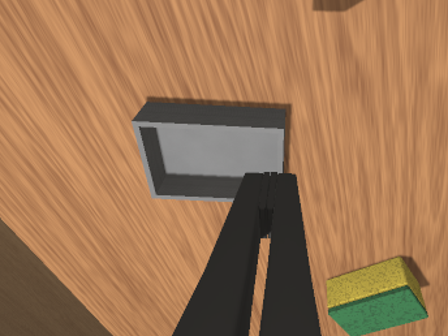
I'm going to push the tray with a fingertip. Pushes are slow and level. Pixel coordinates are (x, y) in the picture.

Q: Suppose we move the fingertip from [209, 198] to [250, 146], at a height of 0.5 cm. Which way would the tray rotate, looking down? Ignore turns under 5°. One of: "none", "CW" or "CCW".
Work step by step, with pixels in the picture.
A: In the picture, it goes mostly up.
The center of mass is at [217, 151].
The push's line passes right of the center of mass.
Pushing up, right of the center of mass, turns it counterclockwise.
Answer: CCW
